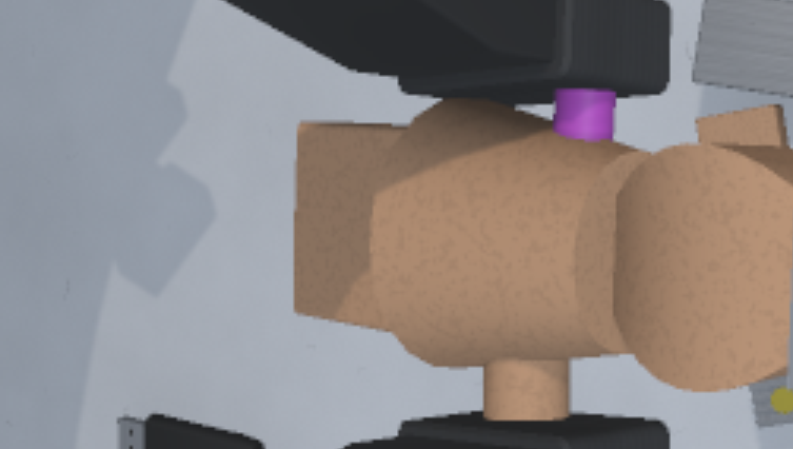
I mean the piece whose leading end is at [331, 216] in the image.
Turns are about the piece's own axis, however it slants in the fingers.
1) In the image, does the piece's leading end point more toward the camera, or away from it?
Away

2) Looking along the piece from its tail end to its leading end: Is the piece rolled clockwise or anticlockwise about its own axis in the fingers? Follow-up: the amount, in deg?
3 deg anticlockwise
